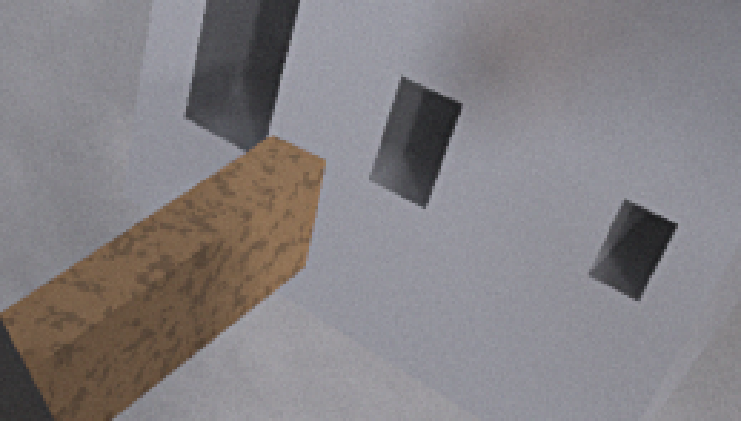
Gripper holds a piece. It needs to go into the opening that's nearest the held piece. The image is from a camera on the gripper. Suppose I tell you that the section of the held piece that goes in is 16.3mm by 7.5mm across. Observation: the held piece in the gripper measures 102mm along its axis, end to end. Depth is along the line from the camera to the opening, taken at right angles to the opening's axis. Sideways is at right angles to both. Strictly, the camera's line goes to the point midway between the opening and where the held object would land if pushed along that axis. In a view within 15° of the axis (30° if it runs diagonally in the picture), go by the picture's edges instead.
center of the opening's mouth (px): (413, 143)
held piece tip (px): (289, 201)
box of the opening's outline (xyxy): [368, 75, 463, 209]
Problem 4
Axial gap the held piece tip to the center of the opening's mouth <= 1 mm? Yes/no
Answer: no
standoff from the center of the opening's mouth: 24 mm
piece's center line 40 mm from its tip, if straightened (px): (75, 356)
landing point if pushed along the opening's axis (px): (387, 130)
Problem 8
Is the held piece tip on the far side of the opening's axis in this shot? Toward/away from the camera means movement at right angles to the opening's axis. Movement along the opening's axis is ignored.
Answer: yes
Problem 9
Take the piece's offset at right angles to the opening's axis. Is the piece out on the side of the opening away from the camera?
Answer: Yes
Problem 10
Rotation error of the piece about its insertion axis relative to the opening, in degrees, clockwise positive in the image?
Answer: -4
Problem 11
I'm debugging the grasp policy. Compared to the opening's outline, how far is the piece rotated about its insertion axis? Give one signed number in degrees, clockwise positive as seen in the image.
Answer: -4°
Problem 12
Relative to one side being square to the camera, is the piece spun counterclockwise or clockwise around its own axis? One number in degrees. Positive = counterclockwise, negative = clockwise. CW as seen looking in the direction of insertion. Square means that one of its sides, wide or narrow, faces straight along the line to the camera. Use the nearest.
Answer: 34
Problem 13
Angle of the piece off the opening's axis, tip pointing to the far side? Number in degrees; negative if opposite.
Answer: 0
